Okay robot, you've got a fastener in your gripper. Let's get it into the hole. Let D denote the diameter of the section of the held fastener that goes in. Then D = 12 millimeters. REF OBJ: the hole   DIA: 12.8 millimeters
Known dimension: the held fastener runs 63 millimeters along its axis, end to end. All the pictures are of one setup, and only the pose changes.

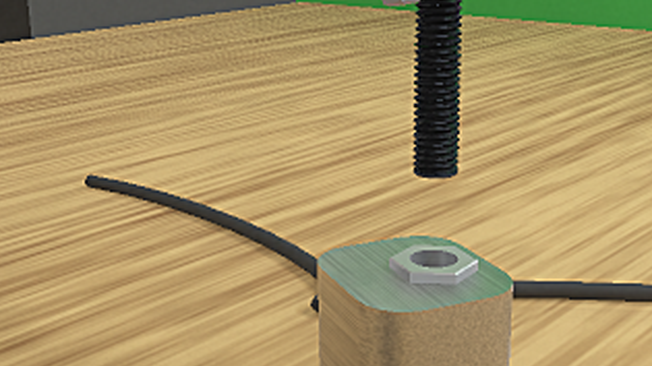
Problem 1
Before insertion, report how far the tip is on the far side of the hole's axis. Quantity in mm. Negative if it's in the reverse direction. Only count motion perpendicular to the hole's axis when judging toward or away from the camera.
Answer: 0.0
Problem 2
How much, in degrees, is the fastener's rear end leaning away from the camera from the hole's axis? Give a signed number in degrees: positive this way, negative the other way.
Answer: 0
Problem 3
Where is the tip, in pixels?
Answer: [435, 172]
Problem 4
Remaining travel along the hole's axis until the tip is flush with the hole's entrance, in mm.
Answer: 23.5 mm

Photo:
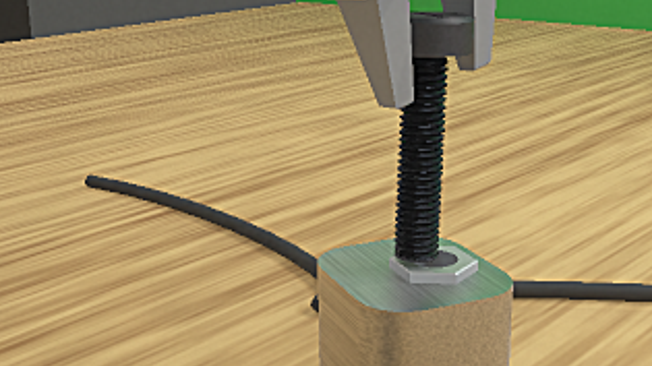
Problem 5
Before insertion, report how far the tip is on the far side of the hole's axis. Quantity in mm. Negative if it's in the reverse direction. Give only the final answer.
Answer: -1.5
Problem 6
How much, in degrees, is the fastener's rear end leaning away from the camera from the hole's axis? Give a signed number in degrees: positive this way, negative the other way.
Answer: 2
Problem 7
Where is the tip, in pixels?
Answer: [415, 255]
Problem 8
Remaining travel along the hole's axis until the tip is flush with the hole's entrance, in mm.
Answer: 1.2 mm

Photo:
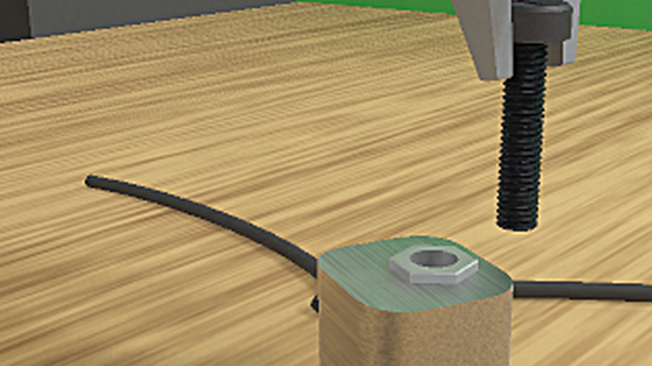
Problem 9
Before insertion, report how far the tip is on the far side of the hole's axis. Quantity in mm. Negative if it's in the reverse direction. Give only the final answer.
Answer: 25.8
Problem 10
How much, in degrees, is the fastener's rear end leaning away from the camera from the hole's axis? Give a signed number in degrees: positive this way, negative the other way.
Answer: 0
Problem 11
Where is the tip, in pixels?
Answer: [516, 225]
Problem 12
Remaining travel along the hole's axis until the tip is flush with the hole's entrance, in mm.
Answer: 1.2 mm

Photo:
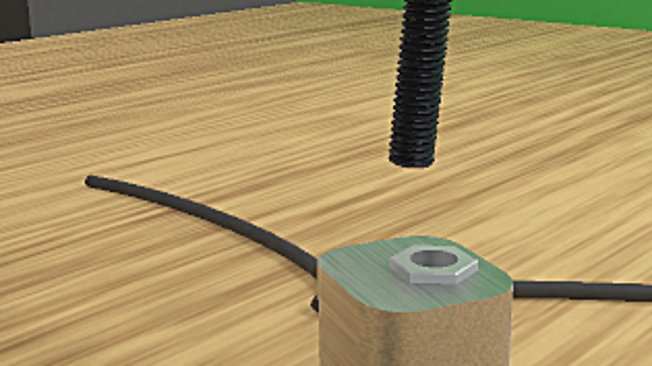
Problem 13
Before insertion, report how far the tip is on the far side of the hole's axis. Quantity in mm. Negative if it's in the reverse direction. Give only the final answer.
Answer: -1.8
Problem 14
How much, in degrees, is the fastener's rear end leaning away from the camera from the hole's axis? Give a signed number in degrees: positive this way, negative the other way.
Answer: -4
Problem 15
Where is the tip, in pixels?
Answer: [410, 160]
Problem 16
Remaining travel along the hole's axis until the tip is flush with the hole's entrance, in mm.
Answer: 27.1 mm

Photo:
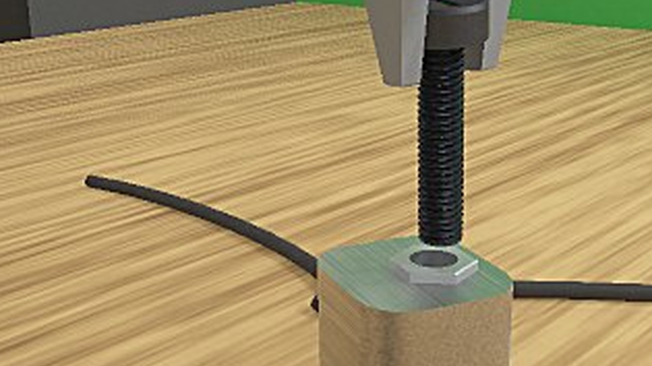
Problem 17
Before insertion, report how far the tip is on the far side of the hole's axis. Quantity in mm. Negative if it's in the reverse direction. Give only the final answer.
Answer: 1.3
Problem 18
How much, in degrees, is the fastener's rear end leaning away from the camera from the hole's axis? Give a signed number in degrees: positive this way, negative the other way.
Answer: -5
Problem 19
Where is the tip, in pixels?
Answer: [440, 237]
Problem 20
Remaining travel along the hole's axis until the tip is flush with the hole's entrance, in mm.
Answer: 5.3 mm

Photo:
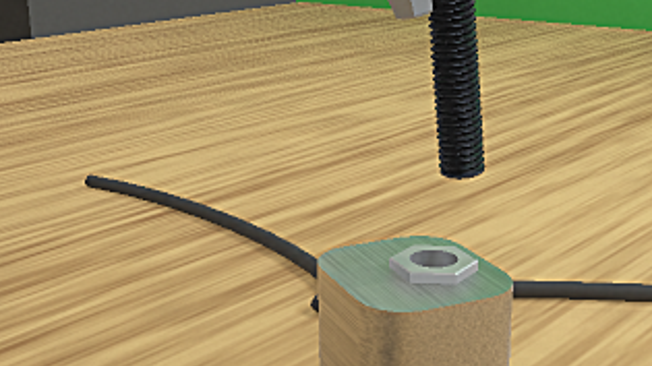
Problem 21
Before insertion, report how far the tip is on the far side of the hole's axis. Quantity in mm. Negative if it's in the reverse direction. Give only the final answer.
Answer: 3.3
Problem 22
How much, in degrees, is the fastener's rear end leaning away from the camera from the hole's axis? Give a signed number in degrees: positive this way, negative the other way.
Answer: -6
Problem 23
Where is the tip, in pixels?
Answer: [462, 171]
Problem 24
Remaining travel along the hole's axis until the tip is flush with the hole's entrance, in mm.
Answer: 23.1 mm

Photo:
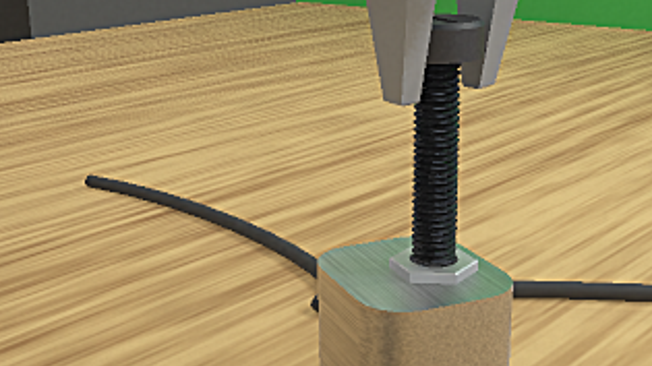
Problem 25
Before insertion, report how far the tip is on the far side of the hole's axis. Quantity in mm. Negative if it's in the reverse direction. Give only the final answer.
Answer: -0.3
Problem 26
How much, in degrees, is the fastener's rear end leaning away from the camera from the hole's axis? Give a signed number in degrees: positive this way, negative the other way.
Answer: 0
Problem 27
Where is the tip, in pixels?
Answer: [433, 258]
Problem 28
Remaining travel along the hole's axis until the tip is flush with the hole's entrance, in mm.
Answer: 0.2 mm

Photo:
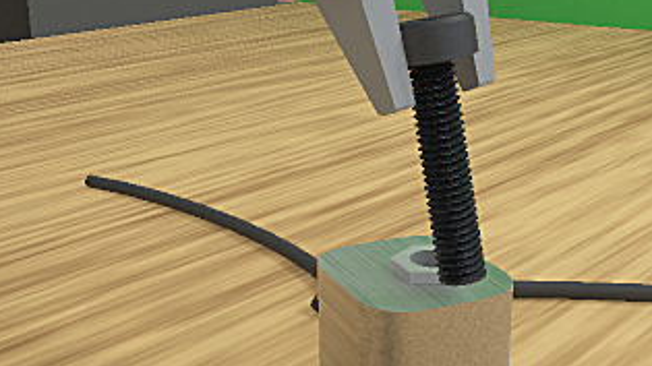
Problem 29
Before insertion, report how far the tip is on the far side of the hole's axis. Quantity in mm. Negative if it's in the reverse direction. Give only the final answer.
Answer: -19.9
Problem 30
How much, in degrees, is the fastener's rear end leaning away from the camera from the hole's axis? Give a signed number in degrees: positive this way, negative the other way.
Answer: 5
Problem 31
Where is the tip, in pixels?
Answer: [462, 278]
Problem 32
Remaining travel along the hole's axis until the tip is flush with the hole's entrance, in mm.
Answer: 2.9 mm
